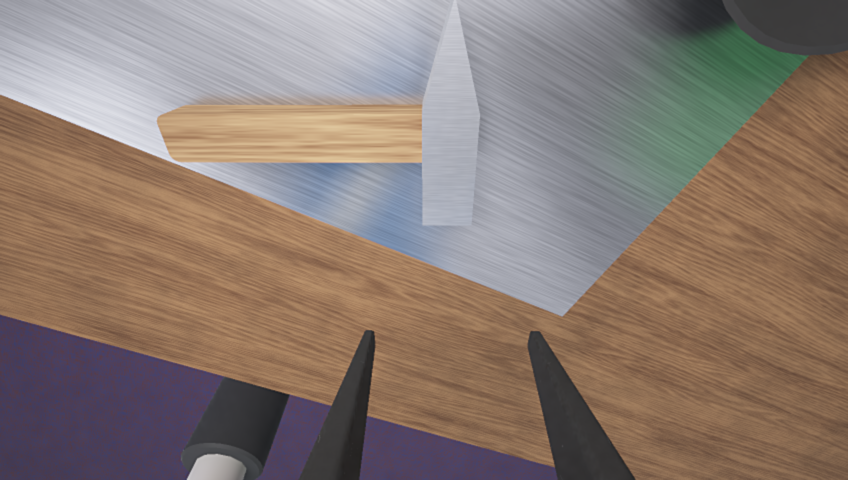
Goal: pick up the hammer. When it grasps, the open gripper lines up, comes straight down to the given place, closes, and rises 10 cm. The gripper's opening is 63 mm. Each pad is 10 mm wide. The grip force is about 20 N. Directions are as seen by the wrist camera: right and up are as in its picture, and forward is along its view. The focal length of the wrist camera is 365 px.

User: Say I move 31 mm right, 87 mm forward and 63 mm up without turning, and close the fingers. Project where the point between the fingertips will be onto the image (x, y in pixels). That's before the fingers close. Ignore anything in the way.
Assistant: [488, 204]

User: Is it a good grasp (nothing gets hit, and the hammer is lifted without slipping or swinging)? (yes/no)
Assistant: no
